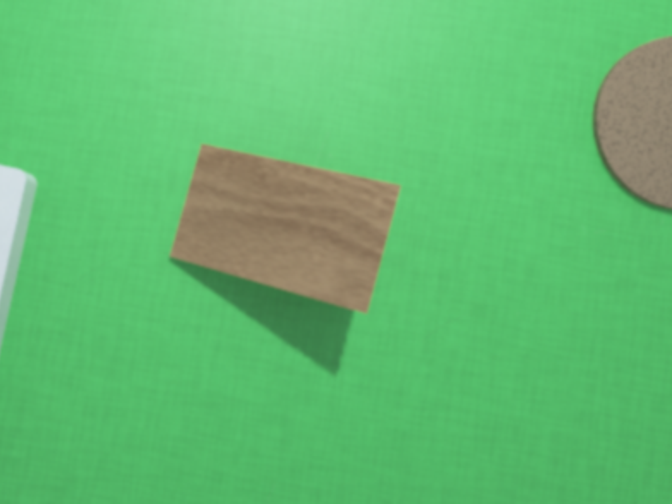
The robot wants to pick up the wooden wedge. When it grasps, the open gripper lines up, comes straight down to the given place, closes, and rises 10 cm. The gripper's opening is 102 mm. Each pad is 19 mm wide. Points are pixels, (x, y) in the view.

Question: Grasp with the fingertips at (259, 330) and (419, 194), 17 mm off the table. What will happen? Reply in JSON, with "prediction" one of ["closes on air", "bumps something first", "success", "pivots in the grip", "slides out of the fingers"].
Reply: {"prediction": "slides out of the fingers"}
